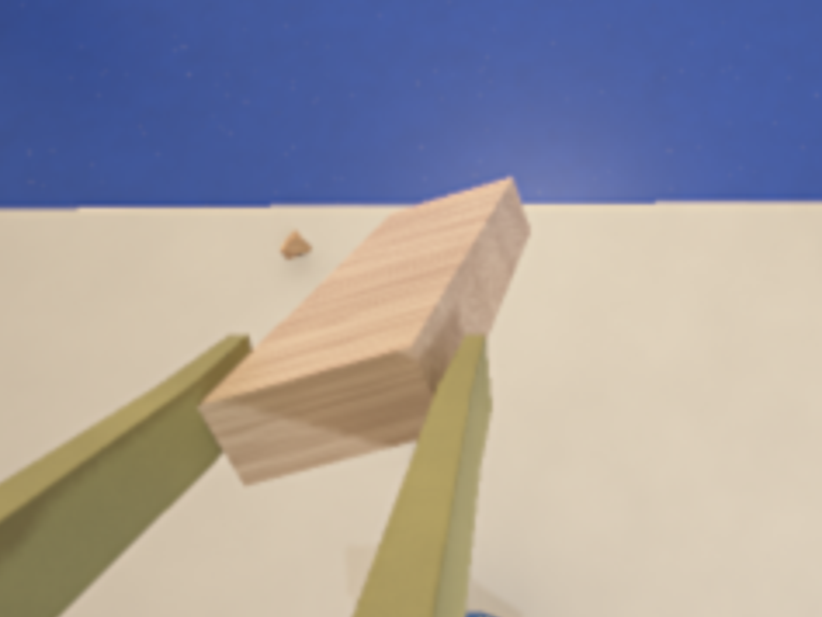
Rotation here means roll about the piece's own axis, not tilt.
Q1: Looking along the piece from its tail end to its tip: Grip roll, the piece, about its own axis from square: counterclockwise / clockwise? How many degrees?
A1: 16 degrees counterclockwise

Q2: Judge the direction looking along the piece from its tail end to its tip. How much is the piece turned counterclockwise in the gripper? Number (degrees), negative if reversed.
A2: +16

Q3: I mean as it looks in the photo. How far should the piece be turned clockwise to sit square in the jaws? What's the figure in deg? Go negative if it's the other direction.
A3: +16

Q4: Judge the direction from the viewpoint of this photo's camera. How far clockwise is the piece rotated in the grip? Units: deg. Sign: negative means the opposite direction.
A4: -16
